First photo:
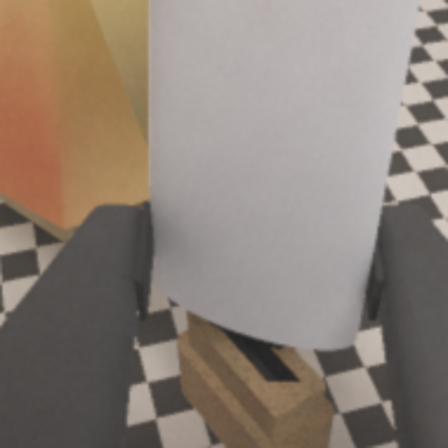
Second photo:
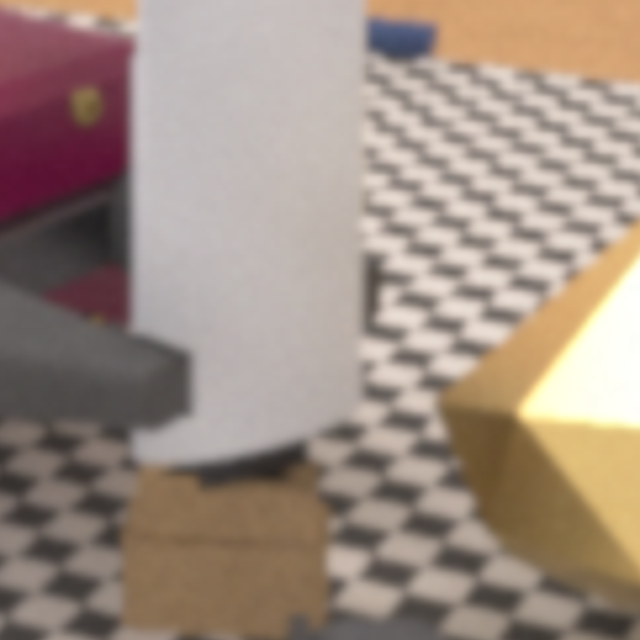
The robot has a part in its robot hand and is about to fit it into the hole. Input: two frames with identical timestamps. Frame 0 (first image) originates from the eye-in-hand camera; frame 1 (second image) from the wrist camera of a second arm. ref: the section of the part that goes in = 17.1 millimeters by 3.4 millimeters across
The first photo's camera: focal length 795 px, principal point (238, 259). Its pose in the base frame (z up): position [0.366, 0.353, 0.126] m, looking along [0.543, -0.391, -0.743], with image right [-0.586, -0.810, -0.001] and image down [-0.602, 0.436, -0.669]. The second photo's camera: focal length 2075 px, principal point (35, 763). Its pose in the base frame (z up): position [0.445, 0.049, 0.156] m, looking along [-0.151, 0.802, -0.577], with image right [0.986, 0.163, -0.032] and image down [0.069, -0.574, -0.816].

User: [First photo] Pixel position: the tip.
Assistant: (248, 330)

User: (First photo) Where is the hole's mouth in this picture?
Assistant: (253, 347)

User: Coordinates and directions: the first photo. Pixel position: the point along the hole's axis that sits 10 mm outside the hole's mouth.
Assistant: (254, 308)

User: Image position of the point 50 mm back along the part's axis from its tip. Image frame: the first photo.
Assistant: (271, 65)

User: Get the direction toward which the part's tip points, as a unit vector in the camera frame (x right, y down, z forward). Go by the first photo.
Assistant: [-0.04, 0.68, 0.74]

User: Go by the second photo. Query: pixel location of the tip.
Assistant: (249, 473)

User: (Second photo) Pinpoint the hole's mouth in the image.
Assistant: (228, 471)

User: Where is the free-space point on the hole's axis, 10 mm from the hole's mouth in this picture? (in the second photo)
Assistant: (230, 405)

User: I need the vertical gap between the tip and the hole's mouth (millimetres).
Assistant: 0 mm

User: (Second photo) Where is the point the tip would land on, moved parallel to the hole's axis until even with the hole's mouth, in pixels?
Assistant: (249, 476)

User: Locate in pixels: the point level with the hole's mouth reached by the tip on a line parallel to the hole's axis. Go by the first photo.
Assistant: (248, 332)

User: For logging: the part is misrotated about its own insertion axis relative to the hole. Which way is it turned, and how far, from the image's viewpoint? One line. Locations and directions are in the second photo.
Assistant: counterclockwise 32 degrees

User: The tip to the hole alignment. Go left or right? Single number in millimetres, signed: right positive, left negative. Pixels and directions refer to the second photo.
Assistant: -3

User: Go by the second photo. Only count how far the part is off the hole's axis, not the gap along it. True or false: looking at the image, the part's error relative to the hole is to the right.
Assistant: True

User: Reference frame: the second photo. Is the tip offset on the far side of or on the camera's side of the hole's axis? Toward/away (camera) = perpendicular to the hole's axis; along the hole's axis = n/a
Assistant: camera's side

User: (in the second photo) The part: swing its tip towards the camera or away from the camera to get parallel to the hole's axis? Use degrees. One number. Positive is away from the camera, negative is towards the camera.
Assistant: -2

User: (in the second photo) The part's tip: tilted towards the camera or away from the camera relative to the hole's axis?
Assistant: away

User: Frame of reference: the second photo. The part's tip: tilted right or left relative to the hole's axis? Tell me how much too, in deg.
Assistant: right, 1°
